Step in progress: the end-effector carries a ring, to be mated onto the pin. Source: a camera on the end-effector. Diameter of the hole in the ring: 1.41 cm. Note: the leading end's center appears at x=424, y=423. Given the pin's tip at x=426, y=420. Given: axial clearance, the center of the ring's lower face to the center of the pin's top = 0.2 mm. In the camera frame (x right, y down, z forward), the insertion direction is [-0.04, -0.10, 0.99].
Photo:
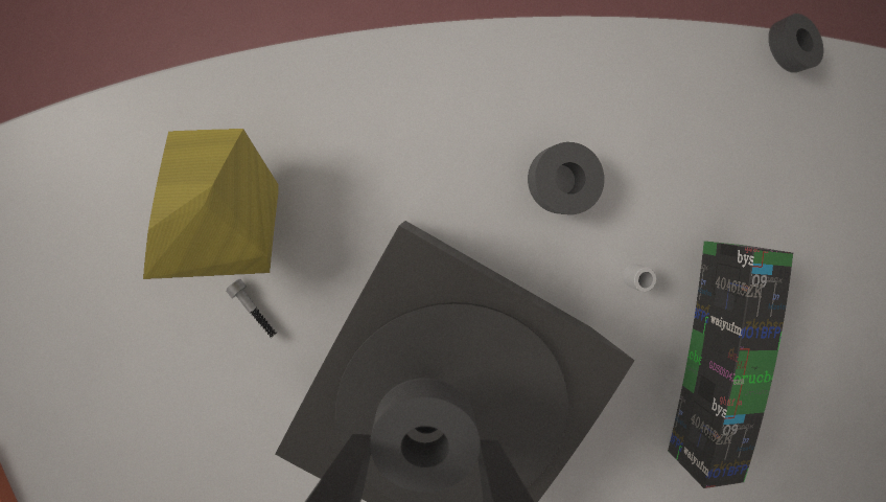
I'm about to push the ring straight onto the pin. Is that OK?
Yes. It's lined up and straight, so guide it straight on.
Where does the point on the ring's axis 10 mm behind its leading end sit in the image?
x=425, y=437
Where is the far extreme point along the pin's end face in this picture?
x=426, y=433
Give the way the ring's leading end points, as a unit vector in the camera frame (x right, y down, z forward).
[-0.04, -0.10, 0.99]
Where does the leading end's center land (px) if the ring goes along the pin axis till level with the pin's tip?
x=424, y=423
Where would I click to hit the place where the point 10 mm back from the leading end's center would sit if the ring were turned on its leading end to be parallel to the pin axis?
x=425, y=437
